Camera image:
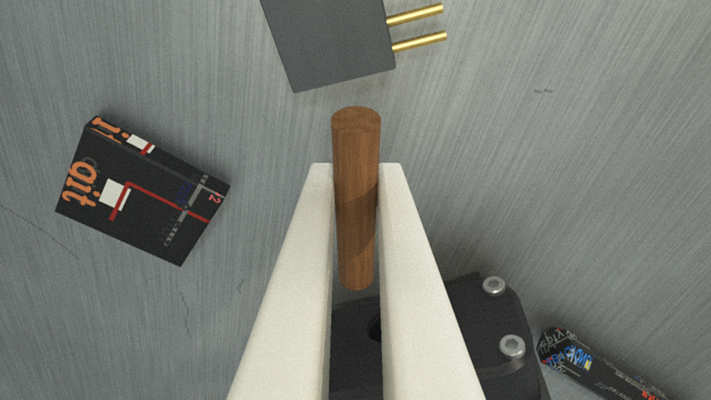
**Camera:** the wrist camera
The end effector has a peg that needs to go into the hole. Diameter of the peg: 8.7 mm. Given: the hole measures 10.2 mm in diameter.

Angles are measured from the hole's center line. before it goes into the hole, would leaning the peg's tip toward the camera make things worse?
no

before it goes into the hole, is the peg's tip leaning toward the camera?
no

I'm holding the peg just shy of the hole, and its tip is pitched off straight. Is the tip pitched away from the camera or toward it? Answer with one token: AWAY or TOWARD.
AWAY

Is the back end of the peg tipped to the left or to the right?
right

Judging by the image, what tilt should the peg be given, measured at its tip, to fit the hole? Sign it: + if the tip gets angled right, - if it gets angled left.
14°

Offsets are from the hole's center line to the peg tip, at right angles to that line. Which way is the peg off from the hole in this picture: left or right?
left

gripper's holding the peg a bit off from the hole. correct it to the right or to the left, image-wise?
to the right

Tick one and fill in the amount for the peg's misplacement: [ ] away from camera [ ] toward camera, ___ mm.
Toward camera, 0.7 mm
